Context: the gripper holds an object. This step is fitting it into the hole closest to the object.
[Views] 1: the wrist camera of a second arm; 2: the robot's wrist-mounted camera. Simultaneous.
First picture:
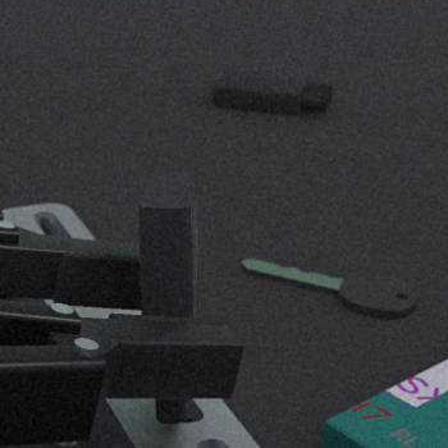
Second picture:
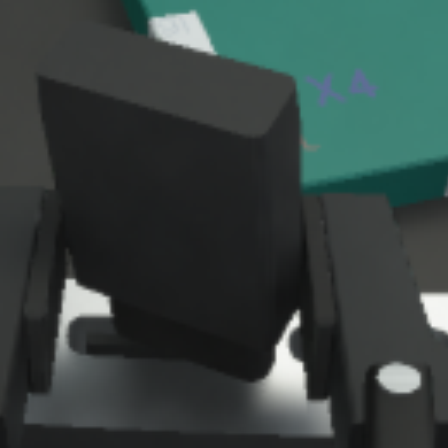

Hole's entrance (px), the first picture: (171, 392)
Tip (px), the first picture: (173, 399)
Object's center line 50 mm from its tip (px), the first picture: (168, 189)
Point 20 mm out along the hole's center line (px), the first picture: (173, 317)
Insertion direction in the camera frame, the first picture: [0.00, 0.95, 0.32]
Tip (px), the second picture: (193, 342)
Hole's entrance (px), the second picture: (154, 338)
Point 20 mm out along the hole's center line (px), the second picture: (161, 247)
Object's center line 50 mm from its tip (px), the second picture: (163, 76)
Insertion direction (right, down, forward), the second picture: [-0.07, 0.73, 0.68]
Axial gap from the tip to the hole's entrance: 2.0 mm
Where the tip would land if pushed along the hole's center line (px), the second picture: (192, 350)
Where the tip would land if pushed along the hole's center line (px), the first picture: (173, 406)
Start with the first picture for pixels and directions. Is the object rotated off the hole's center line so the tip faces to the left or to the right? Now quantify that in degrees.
Right, 3°
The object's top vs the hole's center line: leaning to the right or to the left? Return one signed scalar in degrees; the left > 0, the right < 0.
+3
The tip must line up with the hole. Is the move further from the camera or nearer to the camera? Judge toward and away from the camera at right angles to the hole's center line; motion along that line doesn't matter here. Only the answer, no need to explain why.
Further
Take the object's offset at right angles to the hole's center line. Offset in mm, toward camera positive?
5.8 mm
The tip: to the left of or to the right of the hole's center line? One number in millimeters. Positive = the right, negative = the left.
+0.5
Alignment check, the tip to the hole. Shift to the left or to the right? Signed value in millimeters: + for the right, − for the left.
-0.5
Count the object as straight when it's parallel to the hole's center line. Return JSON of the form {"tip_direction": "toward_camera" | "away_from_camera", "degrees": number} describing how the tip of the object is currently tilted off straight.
{"tip_direction": "toward_camera", "degrees": 7}
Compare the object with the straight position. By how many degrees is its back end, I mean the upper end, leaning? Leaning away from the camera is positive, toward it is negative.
+7°
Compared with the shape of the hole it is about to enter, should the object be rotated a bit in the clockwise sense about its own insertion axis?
No
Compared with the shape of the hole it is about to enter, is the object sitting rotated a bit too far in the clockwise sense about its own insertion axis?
Yes
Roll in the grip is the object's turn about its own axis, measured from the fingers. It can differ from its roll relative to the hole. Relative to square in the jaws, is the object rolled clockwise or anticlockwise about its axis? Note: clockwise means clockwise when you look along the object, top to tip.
Clockwise
